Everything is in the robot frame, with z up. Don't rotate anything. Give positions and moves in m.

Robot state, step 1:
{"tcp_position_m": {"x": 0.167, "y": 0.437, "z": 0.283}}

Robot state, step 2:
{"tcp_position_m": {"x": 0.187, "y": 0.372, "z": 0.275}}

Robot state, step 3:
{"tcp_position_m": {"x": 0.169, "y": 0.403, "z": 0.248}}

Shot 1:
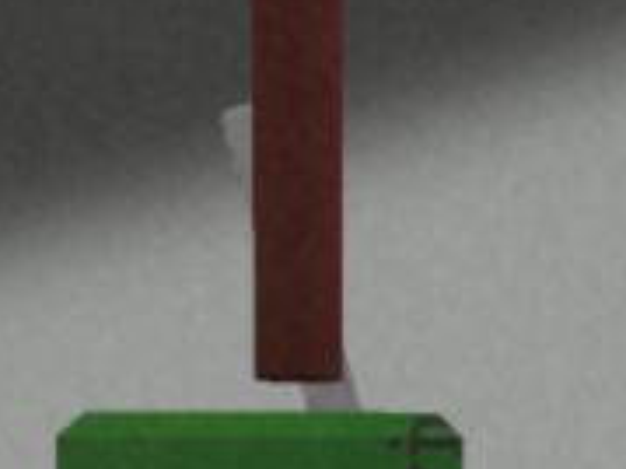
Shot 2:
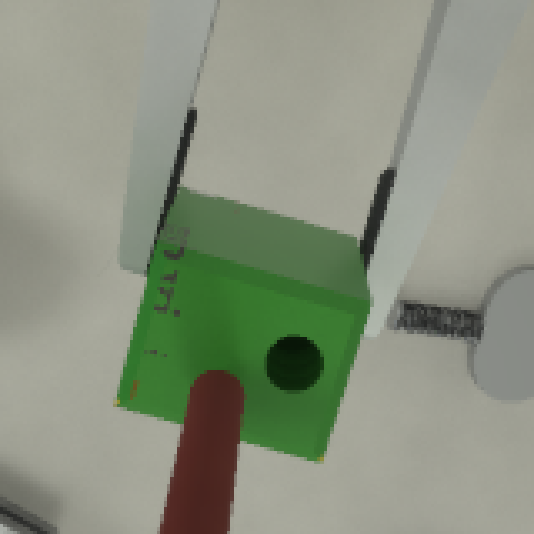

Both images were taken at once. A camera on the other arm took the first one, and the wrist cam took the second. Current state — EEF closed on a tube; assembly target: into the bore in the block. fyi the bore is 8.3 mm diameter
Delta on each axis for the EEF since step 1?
{"x": 0.002, "y": -0.034, "z": -0.035}
